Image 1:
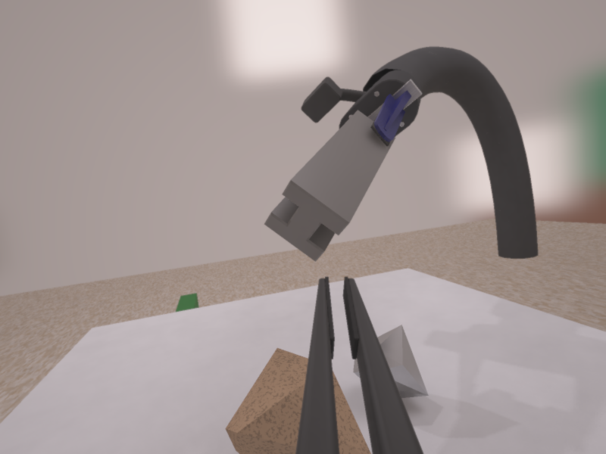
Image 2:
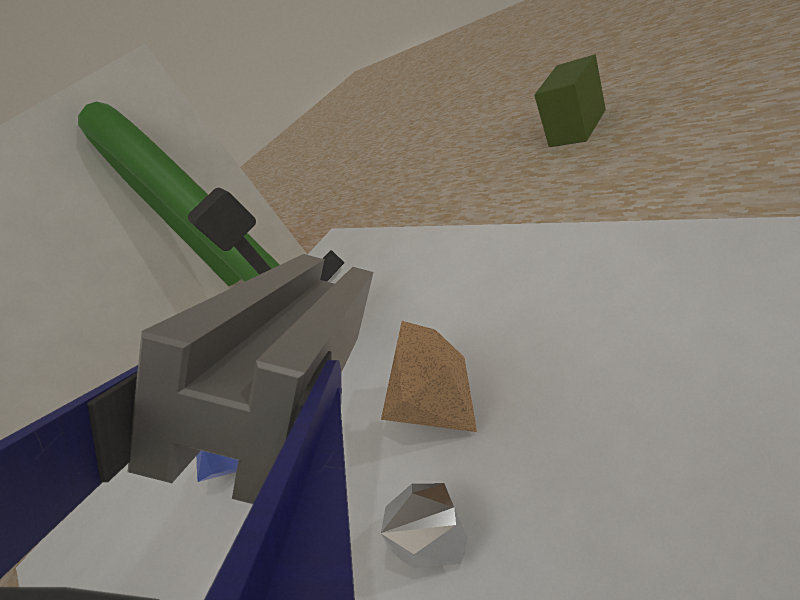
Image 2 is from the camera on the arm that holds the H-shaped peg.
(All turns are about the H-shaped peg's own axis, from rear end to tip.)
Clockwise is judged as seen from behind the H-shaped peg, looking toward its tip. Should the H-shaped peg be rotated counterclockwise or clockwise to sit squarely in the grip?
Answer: Counterclockwise
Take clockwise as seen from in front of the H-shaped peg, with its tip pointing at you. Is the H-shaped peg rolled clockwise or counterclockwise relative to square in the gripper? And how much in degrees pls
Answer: Counterclockwise, 14°
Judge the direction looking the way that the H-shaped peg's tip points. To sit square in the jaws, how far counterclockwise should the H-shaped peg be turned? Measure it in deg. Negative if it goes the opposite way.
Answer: 14
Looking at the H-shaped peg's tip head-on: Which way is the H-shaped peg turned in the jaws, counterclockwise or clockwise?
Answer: Counterclockwise
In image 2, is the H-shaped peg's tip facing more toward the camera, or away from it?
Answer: Away
